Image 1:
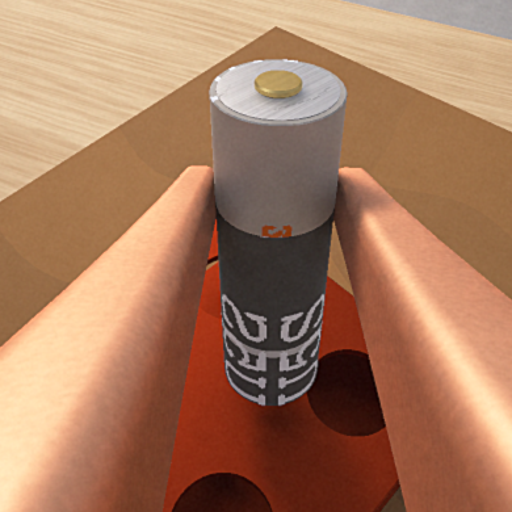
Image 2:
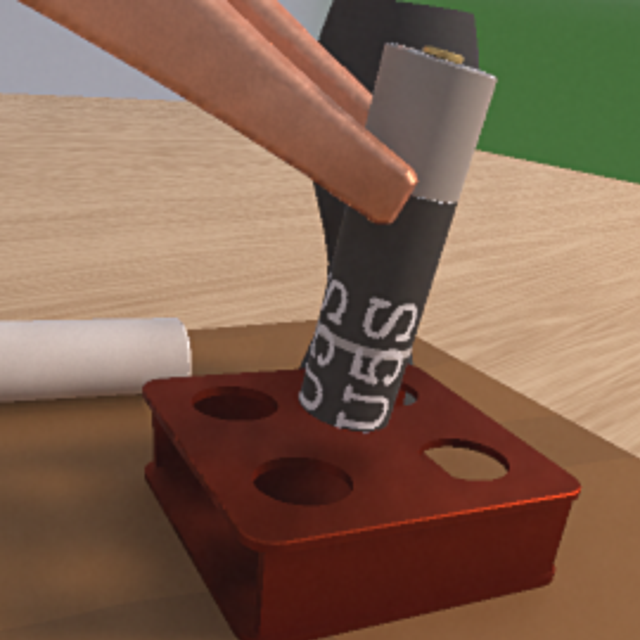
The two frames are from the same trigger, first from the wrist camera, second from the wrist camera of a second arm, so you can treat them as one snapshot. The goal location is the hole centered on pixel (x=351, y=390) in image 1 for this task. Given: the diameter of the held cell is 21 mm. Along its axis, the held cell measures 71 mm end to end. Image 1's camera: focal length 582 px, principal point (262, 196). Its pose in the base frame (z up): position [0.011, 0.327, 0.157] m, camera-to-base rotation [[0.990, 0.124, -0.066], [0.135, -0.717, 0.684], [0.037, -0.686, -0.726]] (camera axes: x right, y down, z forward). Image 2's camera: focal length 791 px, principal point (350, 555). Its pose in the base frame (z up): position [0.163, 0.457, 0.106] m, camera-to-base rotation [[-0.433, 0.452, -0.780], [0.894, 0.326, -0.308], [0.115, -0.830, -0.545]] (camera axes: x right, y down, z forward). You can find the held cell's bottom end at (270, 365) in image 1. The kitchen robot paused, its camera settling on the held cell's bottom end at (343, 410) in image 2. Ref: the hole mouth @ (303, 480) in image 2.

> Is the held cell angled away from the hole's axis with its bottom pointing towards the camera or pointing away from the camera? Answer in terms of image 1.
Towards

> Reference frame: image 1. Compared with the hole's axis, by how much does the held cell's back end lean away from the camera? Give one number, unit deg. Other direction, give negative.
7

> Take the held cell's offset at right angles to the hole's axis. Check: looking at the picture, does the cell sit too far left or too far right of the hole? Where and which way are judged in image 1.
Too far left

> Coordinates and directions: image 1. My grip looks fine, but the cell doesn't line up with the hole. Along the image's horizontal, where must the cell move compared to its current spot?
To the right of it.

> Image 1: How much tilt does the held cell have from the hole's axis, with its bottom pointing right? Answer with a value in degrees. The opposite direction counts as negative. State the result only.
4

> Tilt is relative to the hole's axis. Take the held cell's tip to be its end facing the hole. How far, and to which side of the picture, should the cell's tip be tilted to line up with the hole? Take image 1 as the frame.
4° to the left
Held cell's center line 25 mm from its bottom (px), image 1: (272, 289)
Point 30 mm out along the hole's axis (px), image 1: (374, 324)
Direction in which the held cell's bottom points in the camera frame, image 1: [-0.01, 0.78, 0.62]
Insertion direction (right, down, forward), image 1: [-0.04, 0.69, 0.73]
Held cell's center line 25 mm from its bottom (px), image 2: (373, 303)
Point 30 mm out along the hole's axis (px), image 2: (315, 342)
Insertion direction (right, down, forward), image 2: [-0.11, 0.83, 0.55]
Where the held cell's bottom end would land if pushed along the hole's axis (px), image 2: (339, 446)
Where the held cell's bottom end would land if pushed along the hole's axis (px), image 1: (268, 383)

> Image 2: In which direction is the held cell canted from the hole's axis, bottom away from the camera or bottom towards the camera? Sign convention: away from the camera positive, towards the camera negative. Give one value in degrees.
1

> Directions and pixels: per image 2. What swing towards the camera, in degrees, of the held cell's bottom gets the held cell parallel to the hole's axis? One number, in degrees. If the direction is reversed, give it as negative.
1

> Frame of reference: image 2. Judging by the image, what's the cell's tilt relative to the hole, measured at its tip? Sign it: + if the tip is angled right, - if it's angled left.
-8°

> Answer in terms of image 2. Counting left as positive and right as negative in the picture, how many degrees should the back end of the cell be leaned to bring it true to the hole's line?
8°
